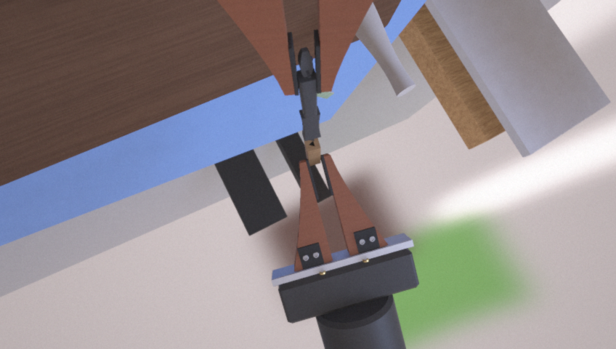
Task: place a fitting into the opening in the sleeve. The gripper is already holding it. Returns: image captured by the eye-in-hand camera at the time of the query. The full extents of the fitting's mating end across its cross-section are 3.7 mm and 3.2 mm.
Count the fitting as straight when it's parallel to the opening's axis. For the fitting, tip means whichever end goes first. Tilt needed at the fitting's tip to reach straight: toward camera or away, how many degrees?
Away, 8°

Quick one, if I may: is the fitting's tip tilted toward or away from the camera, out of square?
Toward

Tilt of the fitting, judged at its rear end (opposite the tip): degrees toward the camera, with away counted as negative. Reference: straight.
-8°
